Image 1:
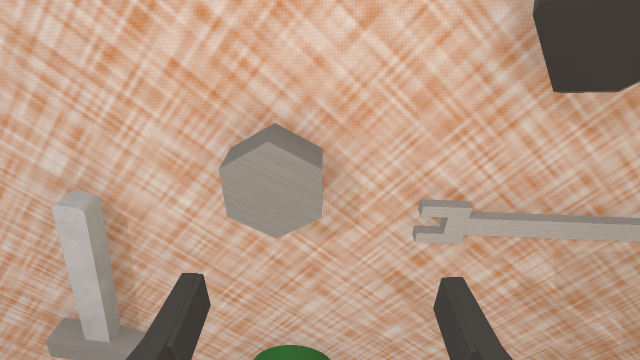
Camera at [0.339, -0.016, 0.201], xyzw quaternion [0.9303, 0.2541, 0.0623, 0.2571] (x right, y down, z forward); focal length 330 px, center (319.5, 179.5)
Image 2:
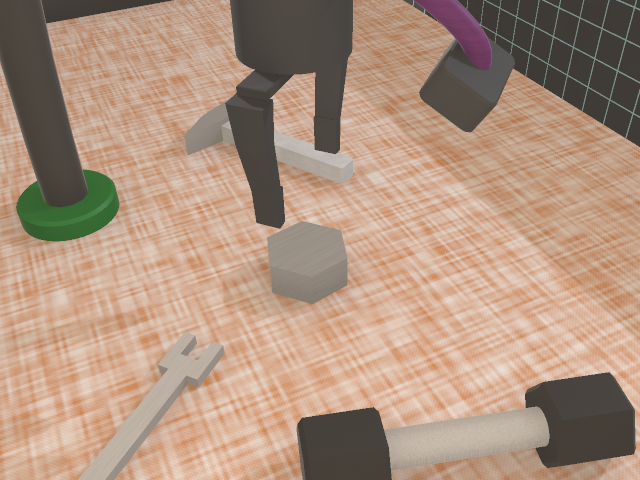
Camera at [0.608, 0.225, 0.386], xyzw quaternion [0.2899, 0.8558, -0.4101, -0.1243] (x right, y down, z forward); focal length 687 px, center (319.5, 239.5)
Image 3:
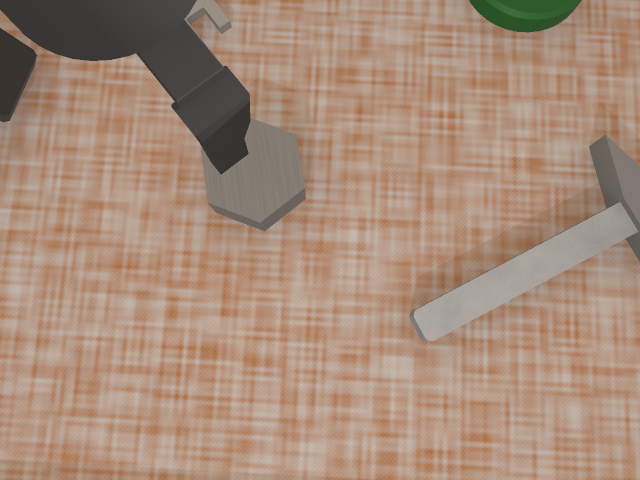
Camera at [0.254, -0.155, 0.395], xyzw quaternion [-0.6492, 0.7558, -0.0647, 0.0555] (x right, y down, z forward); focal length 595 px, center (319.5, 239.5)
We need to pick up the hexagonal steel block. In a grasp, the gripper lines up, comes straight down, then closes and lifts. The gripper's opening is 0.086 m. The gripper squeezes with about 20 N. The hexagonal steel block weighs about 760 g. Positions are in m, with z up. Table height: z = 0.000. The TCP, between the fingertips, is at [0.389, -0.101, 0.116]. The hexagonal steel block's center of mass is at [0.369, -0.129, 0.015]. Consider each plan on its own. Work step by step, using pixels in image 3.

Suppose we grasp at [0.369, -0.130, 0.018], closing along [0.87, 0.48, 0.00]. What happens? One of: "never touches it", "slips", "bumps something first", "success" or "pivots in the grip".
Open fingertips: [217, 123] and [295, 223]
Their height above the table: 0.018 m
Way in: clear.
The fingers overlap it by 0.012 m from their tips.
Width at the pads: 0.061 m
Once gripped, the pads press on it head-on.
Weight: about 760 g
Center of mass: [254, 174], 0.001 m horizontally from the middle of where it's gripped
The pads can hold that.
Answer: success

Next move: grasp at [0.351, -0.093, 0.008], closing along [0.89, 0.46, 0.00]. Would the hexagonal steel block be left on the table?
Open fingertips: [170, 160] and [243, 262]
Their height above the table: 0.008 m
Way in: clear.
The fingers overlap it by 0.022 m from their tips.
They meet a corner or a slope.
That's too steep for friction to hold.
Answer: Yes.
